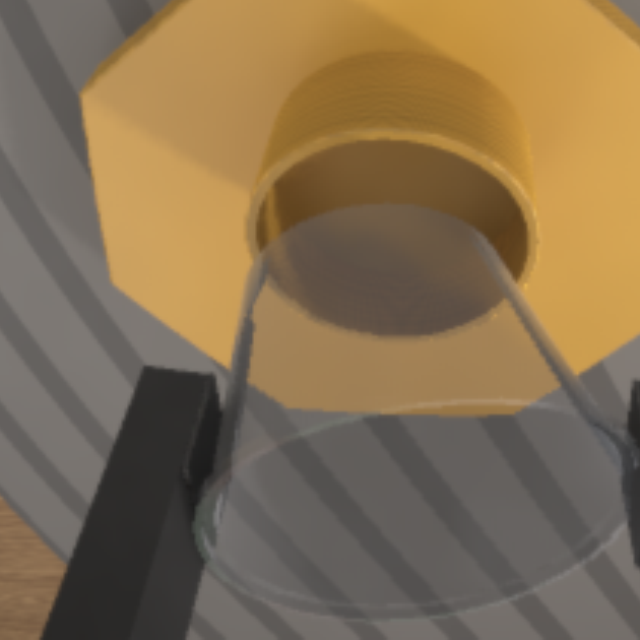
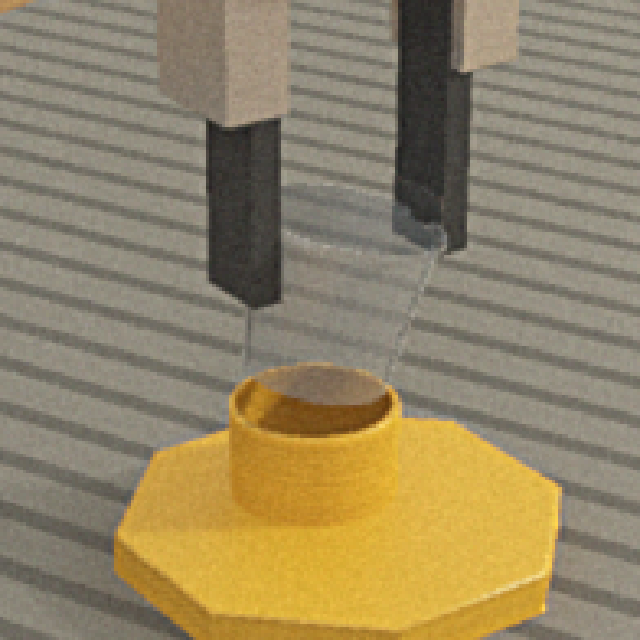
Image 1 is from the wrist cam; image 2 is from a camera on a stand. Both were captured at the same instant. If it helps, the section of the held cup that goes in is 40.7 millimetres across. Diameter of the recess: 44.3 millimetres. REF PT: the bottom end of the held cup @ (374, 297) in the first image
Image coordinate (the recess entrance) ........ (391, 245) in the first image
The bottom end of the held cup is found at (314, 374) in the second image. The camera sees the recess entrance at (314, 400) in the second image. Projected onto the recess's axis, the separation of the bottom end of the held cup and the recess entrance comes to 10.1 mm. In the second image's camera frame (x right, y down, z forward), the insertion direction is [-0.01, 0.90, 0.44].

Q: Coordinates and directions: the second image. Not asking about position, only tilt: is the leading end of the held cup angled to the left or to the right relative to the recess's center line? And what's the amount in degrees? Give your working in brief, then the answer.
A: Leading end at (314, 374)
30 mm back along its center line: (335, 274)
If it were straight, that would be at (314, 275)
The difference has a component of 20.6 px to the right
At about 3.68 px/mm, that's 20.6 / 3.68 = 5.6 mm
Its tail end leans asin(5.6 / 30) = 11° that way, so its leading end points to the left
=> 11° left

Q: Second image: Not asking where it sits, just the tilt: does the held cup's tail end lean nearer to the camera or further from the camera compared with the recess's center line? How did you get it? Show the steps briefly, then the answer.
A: If it were straight, the held cup would be seen about 64° from end-on
It's seen about 69° from end-on
Its tail end leans 69 - 64 = 5° further from the camera, so its leading end points nearer to the camera
=> further

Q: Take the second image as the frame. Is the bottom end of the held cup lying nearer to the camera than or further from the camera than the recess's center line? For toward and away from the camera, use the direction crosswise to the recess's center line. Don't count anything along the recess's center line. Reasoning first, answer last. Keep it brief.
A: The second image: leading end at (314, 374), recess at (314, 400)
The first image: leading end at (374, 297), recess at (391, 245)
Let g be the gap along the axis, d the offset away from the second image's camera, and s the offset to the right in the second image
s ≈ 0.0 mm
In the second image it looks 7.3 mm out along the axis: 0.89 g + 0.45 d = 7.3
In the first image it looks 8.9 mm out along the axis: 0.63 g - 0.67 d + 0.39 s = 8.9
Solving: g = 10.1 mm, d = -3.8 mm
=> nearer
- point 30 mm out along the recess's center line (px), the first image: (380, 369)
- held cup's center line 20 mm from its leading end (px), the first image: (393, 386)
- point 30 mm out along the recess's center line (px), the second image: (314, 303)
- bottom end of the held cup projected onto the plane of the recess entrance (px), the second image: (314, 406)
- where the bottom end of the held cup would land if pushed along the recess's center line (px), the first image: (378, 259)

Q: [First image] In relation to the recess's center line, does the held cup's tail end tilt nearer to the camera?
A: no

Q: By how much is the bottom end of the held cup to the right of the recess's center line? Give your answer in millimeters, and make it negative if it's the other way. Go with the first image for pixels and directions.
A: -1.9
